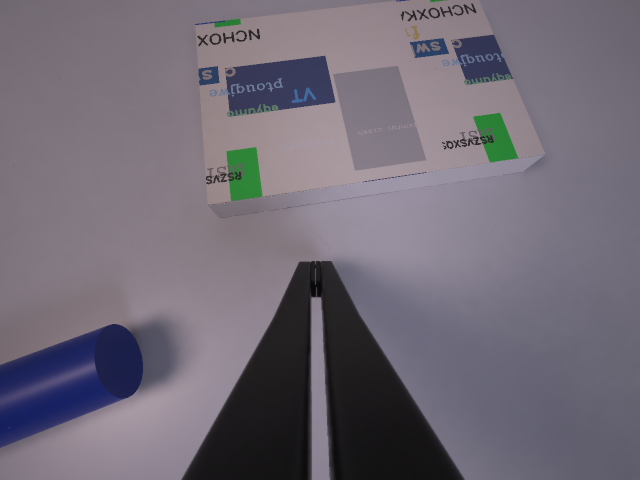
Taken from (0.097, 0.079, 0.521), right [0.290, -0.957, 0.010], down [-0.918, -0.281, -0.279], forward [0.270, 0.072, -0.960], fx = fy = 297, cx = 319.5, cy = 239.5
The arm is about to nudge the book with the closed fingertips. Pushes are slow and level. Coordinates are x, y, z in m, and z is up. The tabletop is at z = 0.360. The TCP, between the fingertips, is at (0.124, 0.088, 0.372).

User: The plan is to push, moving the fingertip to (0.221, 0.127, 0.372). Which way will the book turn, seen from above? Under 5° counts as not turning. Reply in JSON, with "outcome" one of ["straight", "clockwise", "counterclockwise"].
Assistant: {"outcome": "clockwise"}

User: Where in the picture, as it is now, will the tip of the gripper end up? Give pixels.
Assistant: (301, 98)

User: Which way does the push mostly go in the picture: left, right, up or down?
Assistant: up

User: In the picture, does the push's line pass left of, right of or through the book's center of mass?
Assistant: Left of it
